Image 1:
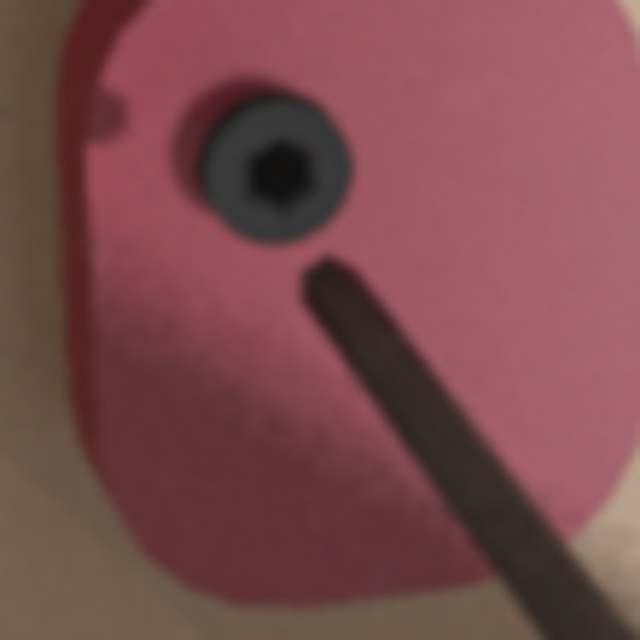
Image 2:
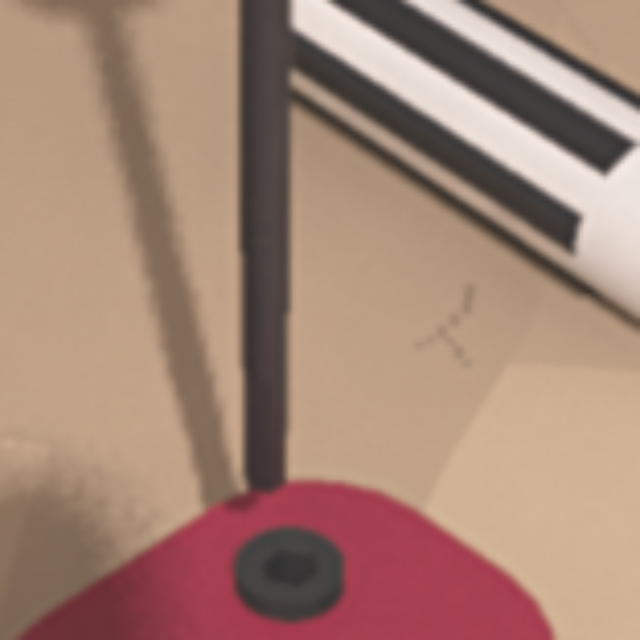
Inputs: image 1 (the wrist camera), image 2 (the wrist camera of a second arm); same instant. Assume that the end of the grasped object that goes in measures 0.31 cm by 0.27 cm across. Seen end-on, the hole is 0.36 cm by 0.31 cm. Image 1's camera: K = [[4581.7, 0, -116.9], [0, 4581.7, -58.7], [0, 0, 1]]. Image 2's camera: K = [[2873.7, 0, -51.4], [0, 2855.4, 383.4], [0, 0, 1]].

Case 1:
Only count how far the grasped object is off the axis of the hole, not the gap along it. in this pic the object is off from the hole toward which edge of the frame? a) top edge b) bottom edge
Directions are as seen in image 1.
b
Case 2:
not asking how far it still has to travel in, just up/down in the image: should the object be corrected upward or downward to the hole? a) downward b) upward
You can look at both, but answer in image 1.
b
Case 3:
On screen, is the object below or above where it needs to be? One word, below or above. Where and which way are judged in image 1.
below
